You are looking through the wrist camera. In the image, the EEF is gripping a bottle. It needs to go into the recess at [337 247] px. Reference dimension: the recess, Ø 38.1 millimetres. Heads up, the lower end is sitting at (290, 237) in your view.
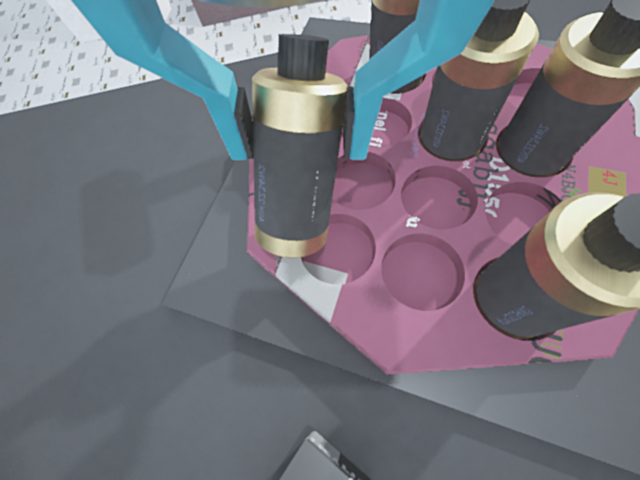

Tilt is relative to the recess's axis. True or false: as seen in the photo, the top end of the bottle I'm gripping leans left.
False
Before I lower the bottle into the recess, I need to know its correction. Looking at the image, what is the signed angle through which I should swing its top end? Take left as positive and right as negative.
19°
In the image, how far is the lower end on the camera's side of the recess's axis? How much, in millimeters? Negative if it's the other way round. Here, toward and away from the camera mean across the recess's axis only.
-8.3
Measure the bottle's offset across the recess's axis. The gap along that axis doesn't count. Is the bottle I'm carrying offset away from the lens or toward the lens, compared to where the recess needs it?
It's offset away from the lens.
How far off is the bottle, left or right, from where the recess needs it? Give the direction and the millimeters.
20.3 mm left
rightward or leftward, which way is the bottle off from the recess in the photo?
leftward
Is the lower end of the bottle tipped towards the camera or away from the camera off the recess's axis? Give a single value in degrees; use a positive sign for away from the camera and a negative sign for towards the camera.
-27
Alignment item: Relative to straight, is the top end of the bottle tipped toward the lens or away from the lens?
The top end is tipped 27° away from the lens.
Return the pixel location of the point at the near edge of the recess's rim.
(349, 282)
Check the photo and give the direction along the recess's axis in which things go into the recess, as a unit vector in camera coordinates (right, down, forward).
[0.11, 0.41, 0.91]
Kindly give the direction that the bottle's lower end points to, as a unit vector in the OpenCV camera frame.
[-0.10, 0.81, 0.58]
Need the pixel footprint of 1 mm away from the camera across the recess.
1.9
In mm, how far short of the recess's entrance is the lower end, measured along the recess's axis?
9.4 mm
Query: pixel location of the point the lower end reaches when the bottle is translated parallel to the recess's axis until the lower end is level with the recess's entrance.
(294, 244)
